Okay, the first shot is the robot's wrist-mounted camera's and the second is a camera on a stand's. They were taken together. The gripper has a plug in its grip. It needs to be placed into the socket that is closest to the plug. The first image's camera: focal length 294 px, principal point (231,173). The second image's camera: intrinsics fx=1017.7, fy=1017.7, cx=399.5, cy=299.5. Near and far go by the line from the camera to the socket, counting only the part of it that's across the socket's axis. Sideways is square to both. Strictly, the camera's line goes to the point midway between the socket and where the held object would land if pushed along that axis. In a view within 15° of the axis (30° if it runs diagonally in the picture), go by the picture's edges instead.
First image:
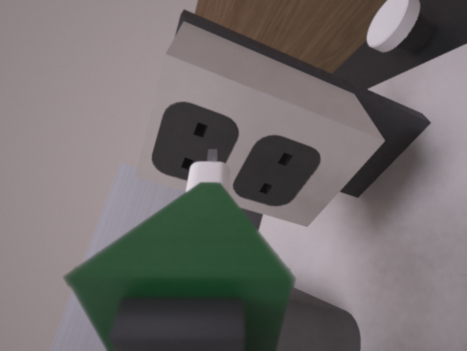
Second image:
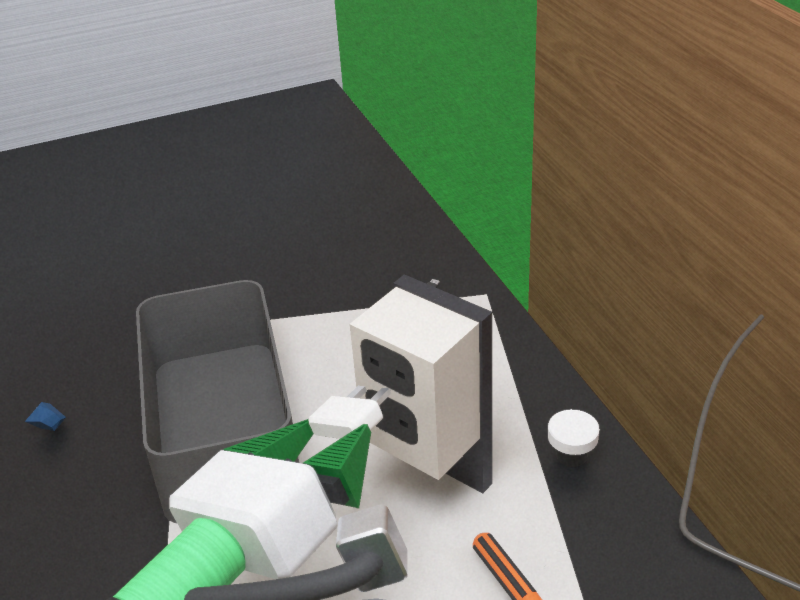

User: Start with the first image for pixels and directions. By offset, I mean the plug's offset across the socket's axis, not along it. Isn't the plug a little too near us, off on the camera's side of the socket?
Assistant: No
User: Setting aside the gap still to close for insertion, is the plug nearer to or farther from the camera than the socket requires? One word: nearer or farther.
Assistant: farther
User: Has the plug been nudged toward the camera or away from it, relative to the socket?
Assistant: Away from it
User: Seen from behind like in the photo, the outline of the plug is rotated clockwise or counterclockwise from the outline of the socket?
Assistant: counterclockwise
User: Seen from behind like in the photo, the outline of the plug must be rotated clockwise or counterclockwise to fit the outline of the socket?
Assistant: clockwise
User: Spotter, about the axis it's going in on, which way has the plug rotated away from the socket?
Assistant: Counterclockwise
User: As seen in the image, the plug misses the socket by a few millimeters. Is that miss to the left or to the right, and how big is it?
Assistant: To the right, 11.4 mm
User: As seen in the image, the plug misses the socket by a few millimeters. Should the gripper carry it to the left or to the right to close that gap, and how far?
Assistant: To the left, 11.4 mm
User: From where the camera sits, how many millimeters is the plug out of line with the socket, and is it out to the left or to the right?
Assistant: 11.4 mm, to the right
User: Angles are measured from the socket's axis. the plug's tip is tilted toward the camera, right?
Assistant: no
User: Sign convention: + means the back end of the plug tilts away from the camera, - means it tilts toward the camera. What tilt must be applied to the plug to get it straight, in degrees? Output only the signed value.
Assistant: +3
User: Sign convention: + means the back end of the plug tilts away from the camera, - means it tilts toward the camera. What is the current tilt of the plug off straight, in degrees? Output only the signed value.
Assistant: -3
